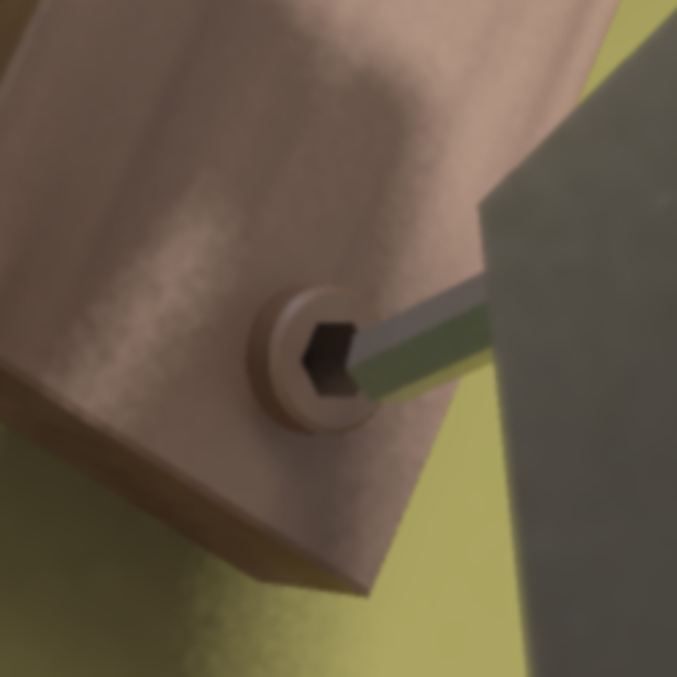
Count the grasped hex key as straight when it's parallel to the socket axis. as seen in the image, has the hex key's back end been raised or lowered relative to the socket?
it's been raised.
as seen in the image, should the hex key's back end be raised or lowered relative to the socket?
it should be lowered.
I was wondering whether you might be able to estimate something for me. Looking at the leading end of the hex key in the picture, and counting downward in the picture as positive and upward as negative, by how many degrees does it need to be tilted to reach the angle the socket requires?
-18°
